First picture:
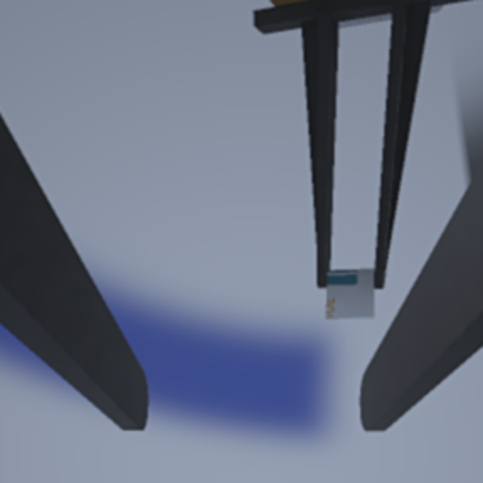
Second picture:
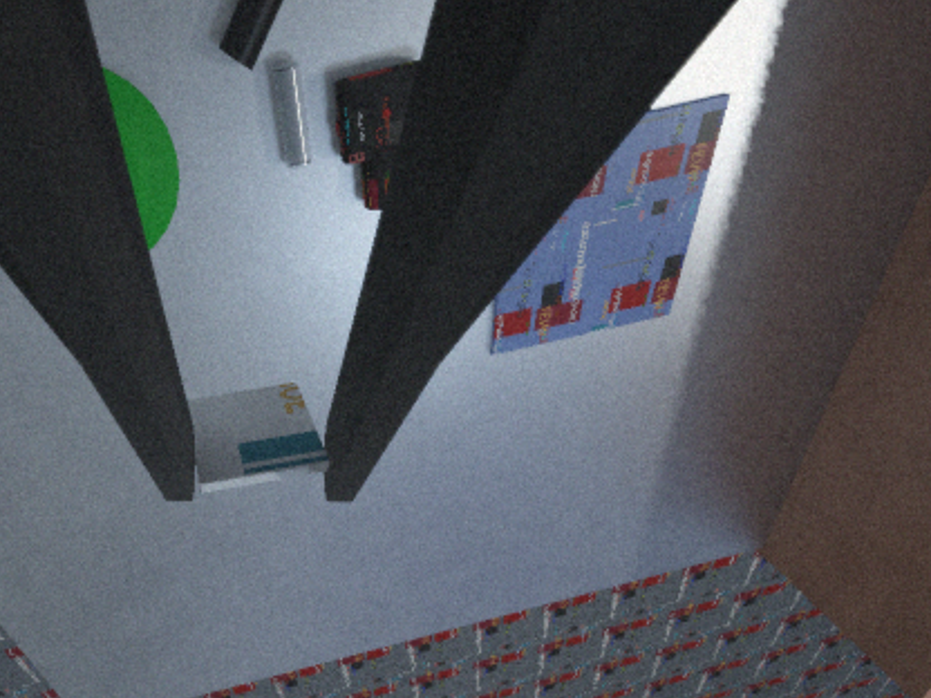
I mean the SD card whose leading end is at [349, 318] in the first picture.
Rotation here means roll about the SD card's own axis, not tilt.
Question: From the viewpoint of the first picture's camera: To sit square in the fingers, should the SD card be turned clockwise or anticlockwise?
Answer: anticlockwise
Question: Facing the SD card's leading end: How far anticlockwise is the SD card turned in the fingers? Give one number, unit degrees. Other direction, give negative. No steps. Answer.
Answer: -6
